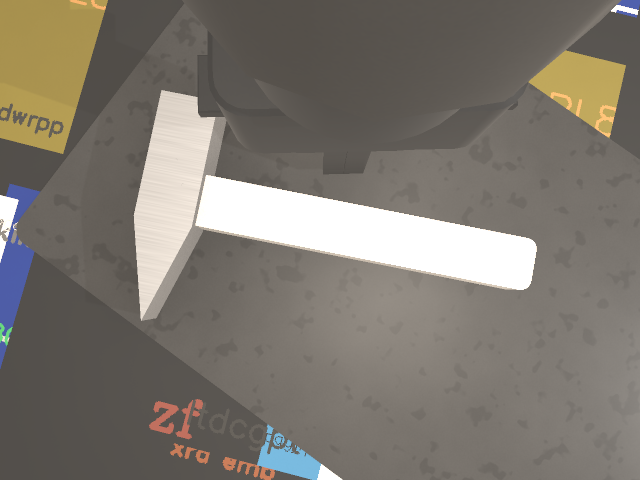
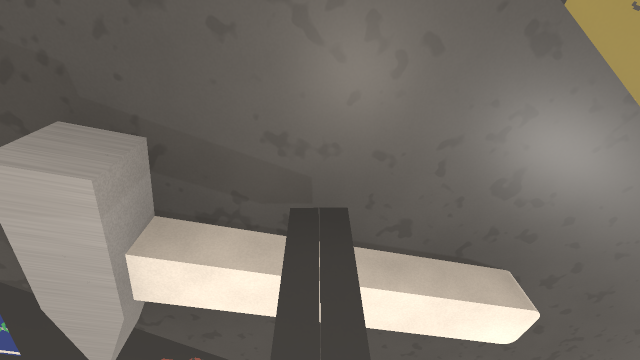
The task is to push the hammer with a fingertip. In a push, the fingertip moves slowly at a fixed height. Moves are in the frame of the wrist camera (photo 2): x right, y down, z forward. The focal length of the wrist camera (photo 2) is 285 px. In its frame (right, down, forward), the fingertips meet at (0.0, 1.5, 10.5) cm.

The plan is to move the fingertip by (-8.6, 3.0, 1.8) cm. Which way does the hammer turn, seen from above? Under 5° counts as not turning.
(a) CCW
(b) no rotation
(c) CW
c

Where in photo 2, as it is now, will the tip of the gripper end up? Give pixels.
(118, 285)

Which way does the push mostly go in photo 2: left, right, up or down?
left

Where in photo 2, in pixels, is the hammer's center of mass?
(124, 254)
